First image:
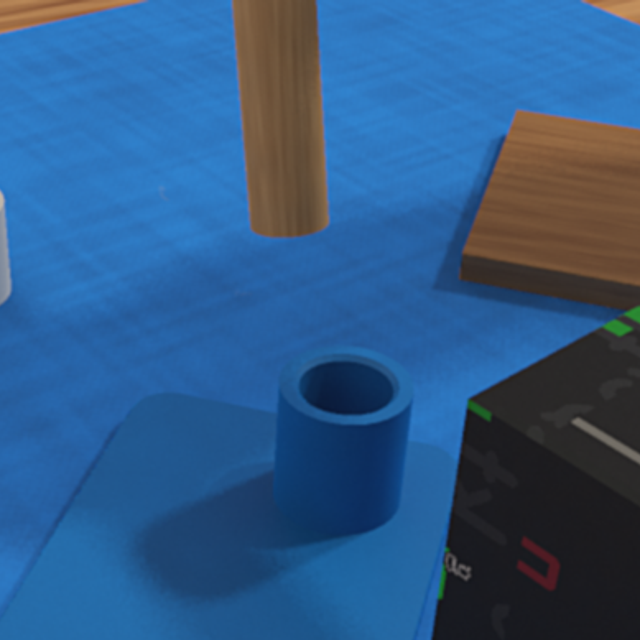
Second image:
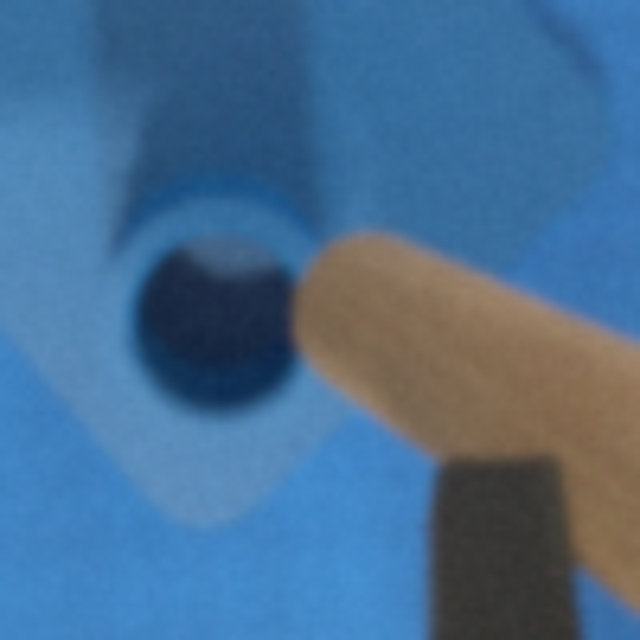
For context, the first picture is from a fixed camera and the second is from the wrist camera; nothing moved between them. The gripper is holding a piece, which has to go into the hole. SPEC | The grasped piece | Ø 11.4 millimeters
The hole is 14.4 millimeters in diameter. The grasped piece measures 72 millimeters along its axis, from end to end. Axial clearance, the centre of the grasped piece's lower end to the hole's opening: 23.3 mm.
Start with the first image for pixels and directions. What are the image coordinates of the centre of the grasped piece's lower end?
(289, 224)

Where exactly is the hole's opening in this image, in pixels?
(346, 383)

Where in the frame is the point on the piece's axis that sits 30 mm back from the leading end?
(275, 13)

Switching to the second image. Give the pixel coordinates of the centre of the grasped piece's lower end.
(369, 313)

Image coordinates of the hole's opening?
(219, 322)

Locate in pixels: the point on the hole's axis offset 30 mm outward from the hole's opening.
(224, 399)

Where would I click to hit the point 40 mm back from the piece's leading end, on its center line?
(577, 434)

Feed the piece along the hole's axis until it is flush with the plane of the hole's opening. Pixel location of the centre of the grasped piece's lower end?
(346, 265)

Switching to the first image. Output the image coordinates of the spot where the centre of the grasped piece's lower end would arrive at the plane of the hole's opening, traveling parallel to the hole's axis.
(282, 356)

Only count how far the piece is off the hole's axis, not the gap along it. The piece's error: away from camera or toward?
Away from the camera.

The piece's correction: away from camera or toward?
Toward the camera.

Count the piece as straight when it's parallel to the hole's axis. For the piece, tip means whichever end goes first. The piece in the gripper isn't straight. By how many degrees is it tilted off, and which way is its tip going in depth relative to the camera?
9.3°, tip toward the camera

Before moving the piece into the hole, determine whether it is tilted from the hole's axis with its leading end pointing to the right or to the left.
Right

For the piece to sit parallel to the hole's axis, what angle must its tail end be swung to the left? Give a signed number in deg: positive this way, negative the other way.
-6.9

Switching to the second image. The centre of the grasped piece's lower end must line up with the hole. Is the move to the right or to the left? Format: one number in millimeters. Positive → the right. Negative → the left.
-11

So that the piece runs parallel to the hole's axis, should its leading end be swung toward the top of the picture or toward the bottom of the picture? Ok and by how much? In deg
Up, 0.3°

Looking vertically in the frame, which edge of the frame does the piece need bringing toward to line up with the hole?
The bottom edge

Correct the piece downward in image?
Yes
